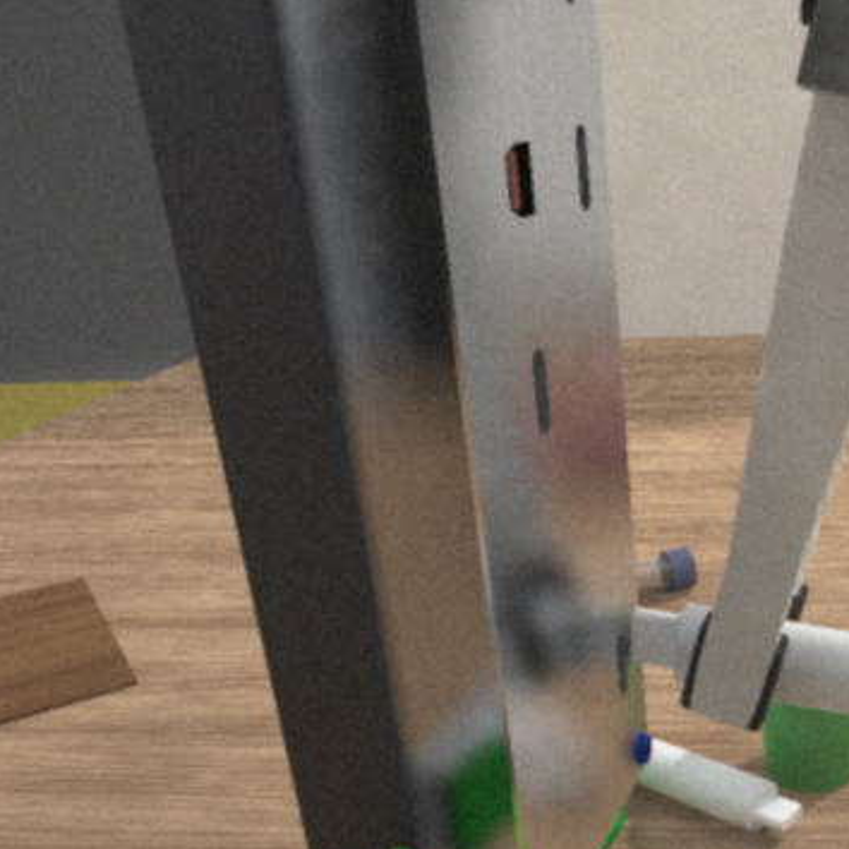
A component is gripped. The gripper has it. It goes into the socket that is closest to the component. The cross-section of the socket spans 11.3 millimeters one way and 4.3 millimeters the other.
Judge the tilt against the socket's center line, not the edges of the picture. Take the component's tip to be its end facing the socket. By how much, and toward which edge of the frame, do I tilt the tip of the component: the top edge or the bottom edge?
5.6° toward the bottom edge
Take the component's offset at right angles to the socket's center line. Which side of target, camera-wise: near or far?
Far.
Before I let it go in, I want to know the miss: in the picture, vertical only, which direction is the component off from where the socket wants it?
Up
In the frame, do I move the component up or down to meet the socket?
down
